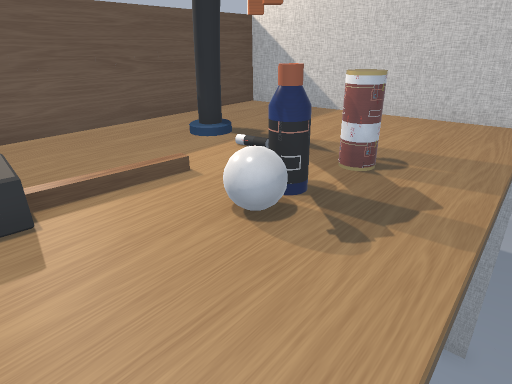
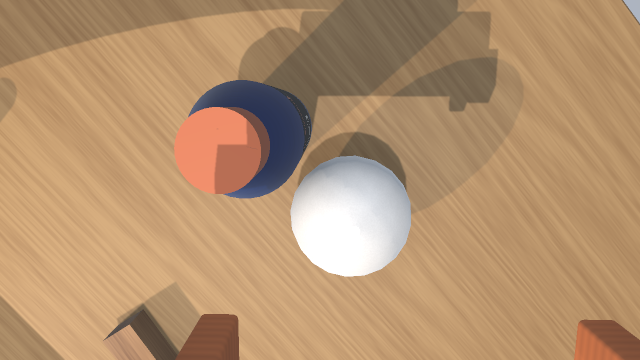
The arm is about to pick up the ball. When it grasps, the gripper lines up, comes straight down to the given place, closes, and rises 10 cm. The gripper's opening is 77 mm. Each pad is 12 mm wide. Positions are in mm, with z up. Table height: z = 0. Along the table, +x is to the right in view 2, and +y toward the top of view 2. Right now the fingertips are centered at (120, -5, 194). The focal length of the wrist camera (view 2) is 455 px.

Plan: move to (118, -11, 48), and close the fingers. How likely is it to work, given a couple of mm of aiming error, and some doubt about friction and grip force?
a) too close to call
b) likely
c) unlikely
a
